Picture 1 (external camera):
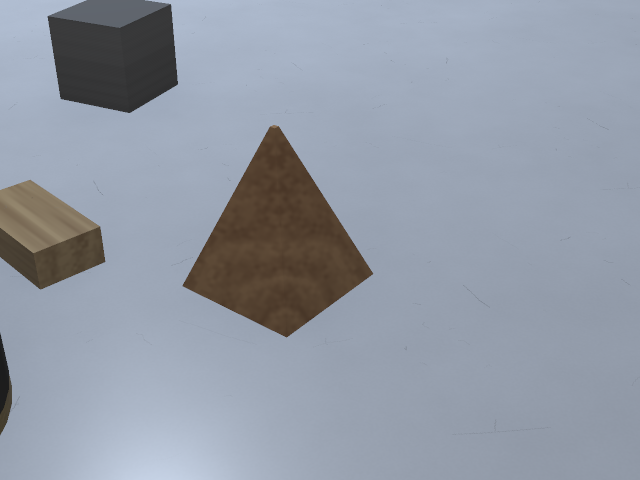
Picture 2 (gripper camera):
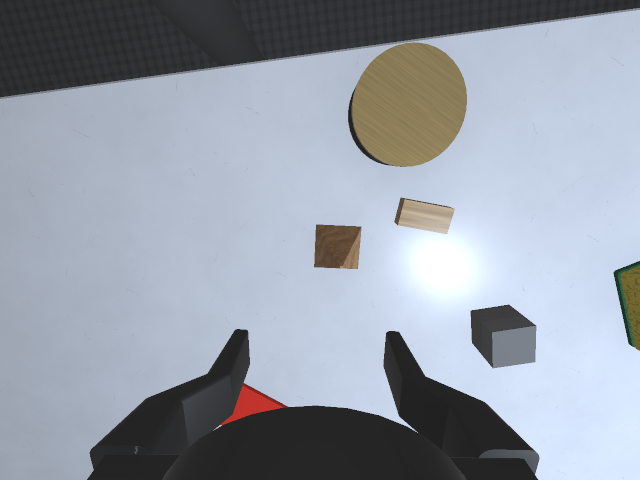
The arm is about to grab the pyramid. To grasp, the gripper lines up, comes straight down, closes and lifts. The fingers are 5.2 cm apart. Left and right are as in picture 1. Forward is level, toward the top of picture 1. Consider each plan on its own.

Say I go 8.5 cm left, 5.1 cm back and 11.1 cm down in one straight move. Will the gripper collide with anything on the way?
No.

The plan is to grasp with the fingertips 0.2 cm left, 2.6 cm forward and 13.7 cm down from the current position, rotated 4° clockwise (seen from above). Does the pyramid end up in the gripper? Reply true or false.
true

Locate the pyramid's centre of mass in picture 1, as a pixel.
(277, 242)

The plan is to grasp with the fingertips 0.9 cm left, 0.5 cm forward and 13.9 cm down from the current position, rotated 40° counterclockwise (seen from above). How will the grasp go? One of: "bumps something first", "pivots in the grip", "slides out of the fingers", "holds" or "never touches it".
slides out of the fingers

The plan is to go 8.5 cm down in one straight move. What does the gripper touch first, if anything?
Nothing

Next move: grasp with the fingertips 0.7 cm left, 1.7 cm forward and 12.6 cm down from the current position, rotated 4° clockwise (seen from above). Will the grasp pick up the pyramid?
Yes.

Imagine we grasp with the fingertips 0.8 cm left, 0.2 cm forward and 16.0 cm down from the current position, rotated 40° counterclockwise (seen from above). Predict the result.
It slips out as the fingers close.

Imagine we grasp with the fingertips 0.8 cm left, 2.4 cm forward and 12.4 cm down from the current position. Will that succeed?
Yes.

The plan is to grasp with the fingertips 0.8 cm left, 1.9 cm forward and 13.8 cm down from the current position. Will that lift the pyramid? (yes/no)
yes

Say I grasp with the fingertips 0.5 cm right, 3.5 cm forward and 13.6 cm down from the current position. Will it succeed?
No.

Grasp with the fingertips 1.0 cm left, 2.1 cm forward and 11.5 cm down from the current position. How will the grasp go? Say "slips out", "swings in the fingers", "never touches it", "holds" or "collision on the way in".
never touches it
